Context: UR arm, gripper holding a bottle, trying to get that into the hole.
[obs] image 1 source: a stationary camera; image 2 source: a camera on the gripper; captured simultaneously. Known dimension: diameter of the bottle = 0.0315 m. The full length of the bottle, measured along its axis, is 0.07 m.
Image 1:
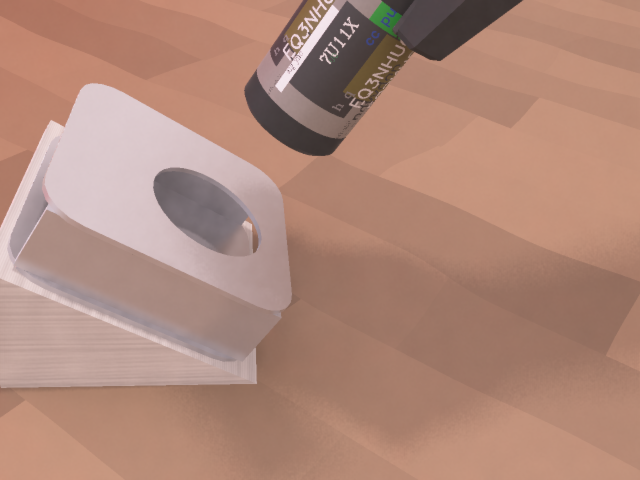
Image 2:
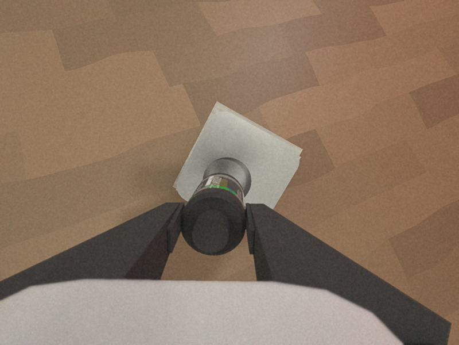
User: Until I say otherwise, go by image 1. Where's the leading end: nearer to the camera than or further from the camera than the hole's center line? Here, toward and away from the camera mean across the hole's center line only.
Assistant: Nearer
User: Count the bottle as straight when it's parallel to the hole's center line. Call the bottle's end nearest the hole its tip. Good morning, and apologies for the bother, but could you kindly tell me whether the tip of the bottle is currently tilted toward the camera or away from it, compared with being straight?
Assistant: Away
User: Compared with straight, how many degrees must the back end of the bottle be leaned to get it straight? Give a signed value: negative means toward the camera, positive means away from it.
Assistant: +3°
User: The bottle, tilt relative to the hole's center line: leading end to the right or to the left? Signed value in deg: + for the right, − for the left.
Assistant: 0
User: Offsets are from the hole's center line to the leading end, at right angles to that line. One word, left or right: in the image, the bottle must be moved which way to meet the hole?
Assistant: left
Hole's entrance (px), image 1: (209, 210)
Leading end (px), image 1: (287, 122)
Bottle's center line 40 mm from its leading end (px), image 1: (371, 8)
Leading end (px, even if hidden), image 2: (220, 195)
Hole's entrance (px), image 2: (227, 181)
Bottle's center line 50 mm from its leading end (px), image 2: (214, 220)
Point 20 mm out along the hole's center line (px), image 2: (226, 187)
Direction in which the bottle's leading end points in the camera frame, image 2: [0.03, -0.16, 0.99]
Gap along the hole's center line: 40.6 mm
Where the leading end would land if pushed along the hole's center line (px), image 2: (221, 181)
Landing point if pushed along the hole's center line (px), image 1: (214, 220)
